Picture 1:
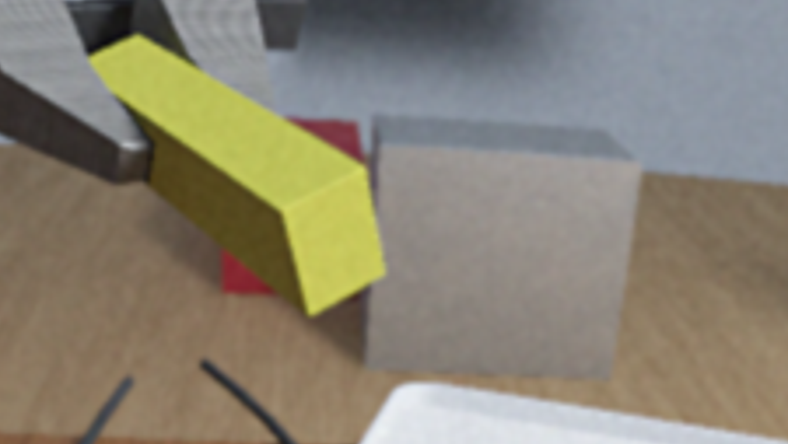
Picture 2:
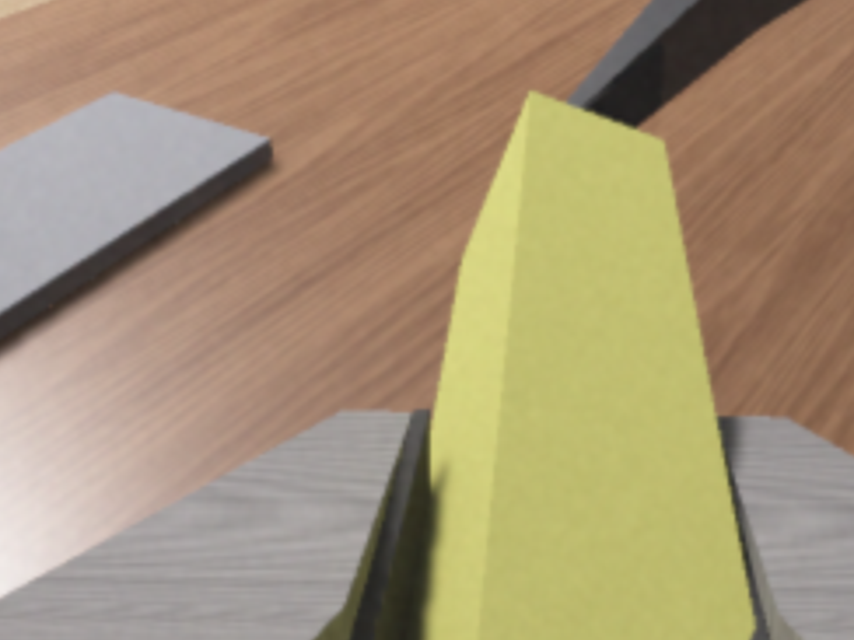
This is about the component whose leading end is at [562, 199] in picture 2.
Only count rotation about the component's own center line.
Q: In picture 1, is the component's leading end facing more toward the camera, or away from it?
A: Toward
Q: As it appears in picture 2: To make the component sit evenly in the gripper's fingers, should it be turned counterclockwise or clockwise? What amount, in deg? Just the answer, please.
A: Counterclockwise, 21 deg
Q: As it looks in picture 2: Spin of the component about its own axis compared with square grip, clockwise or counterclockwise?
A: Clockwise
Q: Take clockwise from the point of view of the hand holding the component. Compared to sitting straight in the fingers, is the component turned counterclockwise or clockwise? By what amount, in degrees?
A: Clockwise, 21 deg
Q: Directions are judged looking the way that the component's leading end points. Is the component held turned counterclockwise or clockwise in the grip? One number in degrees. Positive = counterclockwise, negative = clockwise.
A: -21
